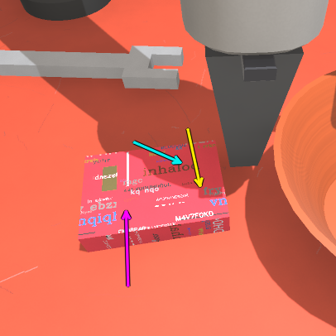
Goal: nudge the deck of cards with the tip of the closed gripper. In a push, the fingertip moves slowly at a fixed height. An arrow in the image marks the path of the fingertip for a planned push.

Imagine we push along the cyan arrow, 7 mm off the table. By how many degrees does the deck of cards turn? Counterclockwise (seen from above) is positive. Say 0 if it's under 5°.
-15

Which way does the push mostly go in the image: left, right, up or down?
right

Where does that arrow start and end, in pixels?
From (134, 142) to (180, 162)
